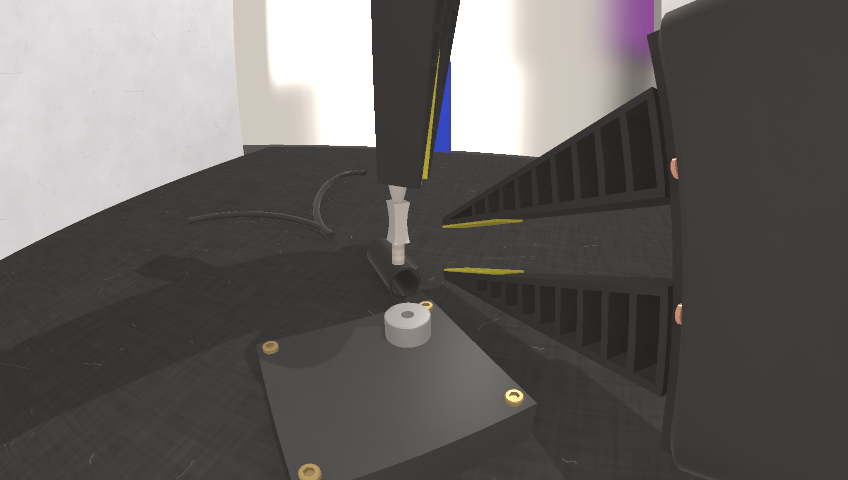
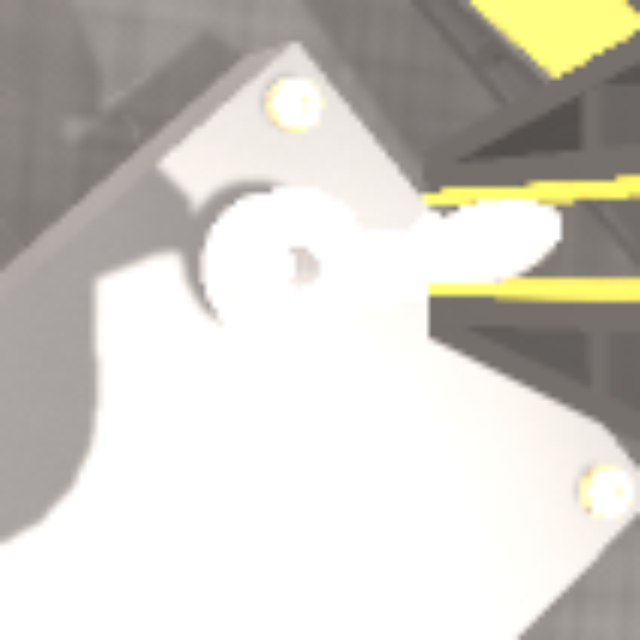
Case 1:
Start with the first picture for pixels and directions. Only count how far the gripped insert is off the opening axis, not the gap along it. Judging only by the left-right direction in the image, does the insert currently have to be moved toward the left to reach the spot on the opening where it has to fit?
No
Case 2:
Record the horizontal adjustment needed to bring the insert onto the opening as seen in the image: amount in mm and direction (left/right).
3 mm right
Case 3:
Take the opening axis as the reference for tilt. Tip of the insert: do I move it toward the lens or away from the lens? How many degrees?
Away from the lens, 5°
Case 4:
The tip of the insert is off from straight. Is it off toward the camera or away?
toward
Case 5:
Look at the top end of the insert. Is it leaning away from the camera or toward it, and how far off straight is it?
Away from the camera, 5 degrees
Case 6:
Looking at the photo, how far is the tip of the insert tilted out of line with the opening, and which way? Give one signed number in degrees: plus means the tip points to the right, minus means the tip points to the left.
-2°
